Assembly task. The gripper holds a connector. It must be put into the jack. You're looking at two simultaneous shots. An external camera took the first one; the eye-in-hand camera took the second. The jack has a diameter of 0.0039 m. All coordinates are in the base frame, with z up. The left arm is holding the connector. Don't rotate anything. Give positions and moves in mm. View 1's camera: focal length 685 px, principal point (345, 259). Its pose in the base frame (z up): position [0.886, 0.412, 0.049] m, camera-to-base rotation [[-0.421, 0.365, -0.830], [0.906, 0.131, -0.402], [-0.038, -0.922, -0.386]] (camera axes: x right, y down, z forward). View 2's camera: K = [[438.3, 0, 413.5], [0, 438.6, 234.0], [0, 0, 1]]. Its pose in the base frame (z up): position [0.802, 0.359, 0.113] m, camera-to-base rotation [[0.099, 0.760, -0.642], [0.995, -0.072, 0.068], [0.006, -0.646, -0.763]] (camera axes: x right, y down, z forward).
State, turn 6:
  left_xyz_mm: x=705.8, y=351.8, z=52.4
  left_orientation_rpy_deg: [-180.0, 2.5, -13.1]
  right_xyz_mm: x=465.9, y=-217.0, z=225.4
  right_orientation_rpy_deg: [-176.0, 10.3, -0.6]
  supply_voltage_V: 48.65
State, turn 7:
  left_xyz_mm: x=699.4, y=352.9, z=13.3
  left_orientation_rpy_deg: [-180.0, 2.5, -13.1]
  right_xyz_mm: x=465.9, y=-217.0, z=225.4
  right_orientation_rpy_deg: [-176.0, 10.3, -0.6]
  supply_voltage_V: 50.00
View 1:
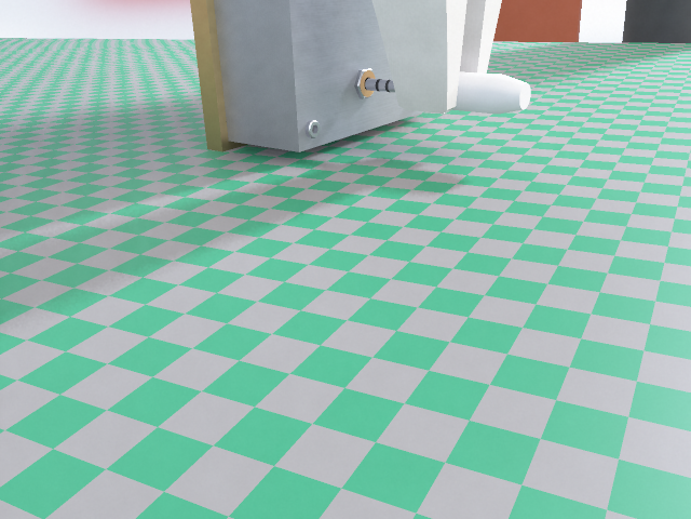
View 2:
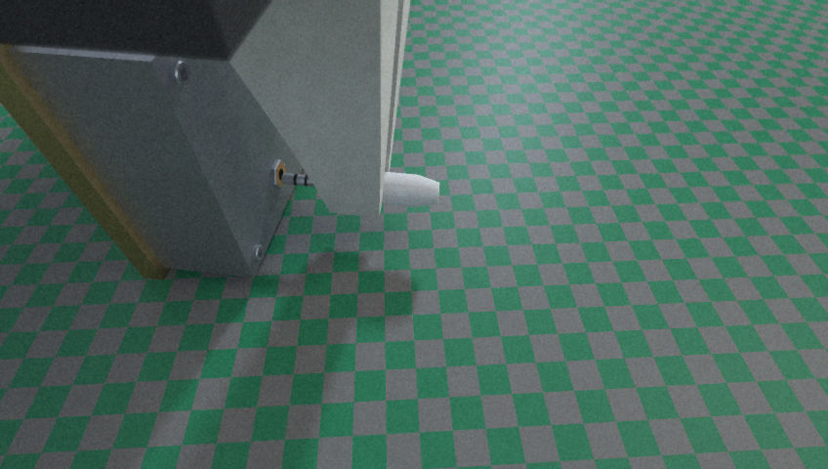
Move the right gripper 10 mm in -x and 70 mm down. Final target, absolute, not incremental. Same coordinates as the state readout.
x=455.9, y=-217.0, z=155.4
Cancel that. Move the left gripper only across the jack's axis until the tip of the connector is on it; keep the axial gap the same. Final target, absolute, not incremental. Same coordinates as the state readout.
x=697.5, y=353.3, z=13.1
